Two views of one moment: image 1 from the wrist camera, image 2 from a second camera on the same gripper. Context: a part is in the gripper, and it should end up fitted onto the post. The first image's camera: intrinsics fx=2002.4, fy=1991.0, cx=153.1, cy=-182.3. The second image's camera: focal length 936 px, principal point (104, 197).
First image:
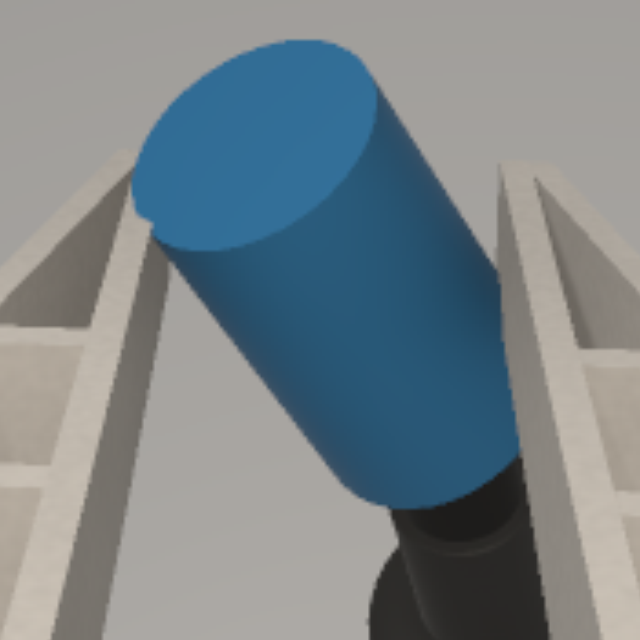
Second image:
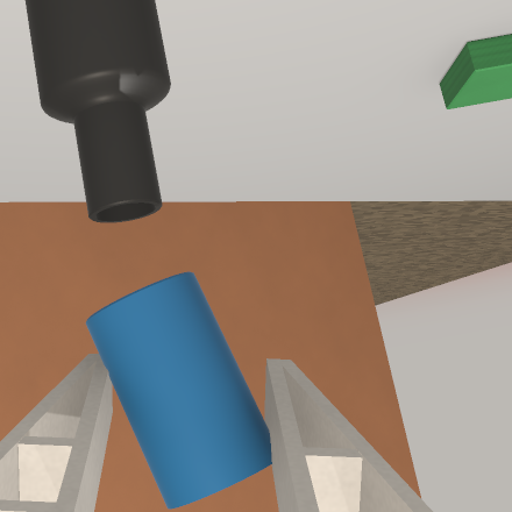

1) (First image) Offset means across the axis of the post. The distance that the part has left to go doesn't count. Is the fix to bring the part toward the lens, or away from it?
Away from the lens, 1.5 mm.
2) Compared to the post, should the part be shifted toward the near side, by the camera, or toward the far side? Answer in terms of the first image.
Toward the far side, 1.5 mm.
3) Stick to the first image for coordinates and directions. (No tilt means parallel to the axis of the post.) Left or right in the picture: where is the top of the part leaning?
Left
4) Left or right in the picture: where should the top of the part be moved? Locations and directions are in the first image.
Right
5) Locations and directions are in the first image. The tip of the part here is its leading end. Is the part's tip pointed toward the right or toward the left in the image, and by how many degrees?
Toward the right, 14.1°
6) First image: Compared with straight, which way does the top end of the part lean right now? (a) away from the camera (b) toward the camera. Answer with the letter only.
a
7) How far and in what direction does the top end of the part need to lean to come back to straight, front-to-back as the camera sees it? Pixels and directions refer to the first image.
6.2° toward the camera
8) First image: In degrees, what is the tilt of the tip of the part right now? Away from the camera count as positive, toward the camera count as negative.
-6.2°
